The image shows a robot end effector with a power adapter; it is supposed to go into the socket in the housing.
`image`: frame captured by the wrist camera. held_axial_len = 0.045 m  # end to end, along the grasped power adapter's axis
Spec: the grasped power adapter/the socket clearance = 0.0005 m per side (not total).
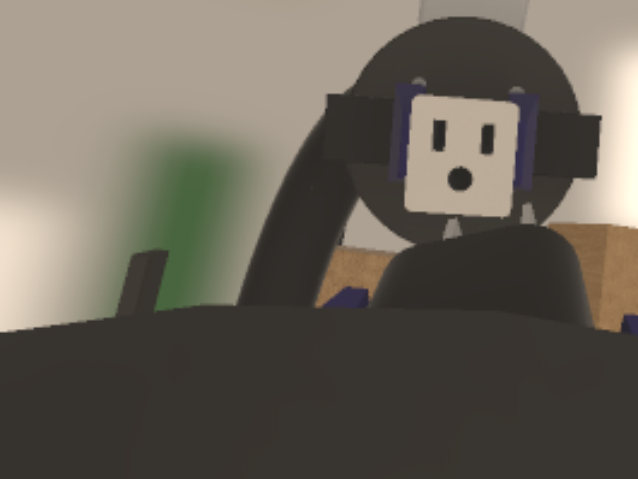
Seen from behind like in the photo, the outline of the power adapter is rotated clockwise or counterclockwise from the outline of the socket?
counterclockwise

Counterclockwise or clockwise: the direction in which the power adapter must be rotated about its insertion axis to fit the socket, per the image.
clockwise

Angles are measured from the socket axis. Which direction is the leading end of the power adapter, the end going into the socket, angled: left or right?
right

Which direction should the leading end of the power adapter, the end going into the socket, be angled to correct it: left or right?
left

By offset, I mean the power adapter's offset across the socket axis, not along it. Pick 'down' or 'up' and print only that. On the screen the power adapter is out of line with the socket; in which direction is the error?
down

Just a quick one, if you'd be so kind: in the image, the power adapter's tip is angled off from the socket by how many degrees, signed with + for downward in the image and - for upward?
-14°

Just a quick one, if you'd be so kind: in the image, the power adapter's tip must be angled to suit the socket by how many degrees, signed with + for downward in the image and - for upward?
+14°

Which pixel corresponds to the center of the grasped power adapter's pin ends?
[501, 253]

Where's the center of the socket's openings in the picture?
[461, 156]

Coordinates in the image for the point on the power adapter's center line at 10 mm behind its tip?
[497, 286]

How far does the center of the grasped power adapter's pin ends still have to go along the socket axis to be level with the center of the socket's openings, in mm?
Can't tell exactly from nearly end-on: about 53 to 70 mm. A look from the side would help.

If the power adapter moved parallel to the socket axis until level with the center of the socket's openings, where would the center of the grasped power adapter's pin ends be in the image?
[490, 197]
